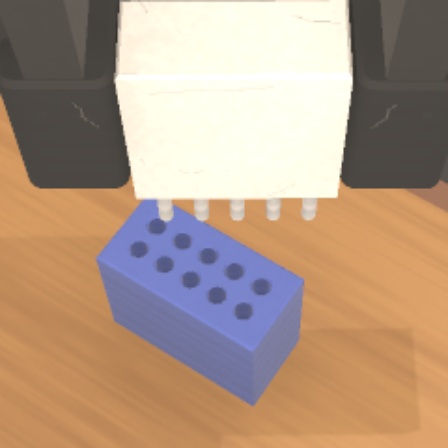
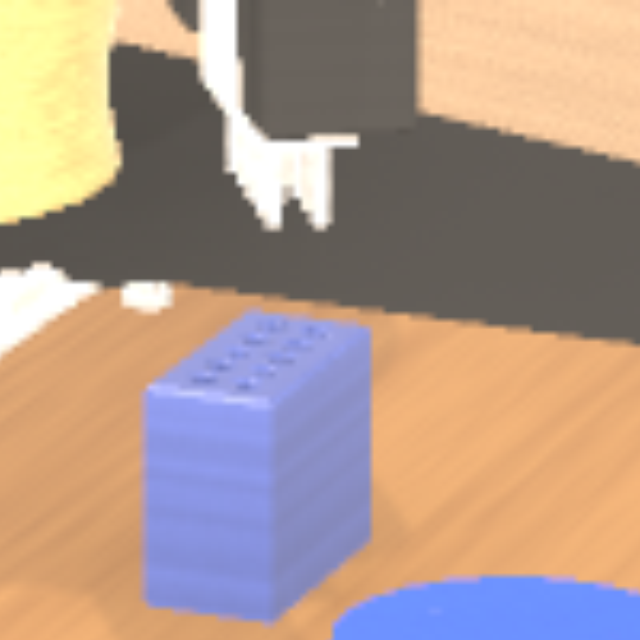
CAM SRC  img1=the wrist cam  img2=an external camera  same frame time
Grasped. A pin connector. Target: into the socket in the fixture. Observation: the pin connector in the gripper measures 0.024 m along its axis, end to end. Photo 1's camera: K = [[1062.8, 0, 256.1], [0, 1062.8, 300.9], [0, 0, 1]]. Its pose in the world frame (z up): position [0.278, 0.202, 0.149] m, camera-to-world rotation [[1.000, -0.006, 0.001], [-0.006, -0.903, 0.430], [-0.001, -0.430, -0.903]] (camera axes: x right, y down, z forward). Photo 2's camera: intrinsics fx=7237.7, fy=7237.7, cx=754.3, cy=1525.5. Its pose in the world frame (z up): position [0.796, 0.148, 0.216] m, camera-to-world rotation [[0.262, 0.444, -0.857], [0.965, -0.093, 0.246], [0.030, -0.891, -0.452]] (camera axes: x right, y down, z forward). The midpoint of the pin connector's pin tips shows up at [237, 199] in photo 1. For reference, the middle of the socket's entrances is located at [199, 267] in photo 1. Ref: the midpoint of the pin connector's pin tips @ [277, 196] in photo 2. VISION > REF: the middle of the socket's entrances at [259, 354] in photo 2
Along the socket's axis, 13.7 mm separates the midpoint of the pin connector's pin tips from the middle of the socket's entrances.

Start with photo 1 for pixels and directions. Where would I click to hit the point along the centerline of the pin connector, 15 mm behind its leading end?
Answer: [235, 107]
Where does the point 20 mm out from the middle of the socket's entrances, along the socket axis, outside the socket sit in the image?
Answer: [188, 169]
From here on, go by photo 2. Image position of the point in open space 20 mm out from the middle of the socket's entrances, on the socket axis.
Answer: [259, 98]
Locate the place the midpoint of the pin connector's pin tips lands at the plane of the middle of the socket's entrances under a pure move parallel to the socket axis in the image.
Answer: [277, 372]
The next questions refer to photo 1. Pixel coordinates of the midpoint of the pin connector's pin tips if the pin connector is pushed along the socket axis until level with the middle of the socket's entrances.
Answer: [239, 263]
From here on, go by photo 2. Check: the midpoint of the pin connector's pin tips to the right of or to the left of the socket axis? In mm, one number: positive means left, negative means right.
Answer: -1.3
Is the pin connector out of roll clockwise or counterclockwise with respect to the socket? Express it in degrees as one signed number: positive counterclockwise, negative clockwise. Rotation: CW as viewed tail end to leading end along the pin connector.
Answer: 34
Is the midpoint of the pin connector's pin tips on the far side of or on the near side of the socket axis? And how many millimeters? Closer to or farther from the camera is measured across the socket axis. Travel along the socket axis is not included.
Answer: Near side, 4.3 mm
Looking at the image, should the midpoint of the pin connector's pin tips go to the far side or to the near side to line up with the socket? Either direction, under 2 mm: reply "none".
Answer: Far side
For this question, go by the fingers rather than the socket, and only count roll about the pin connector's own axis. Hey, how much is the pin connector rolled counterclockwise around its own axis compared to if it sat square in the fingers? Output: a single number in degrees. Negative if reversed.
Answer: 0
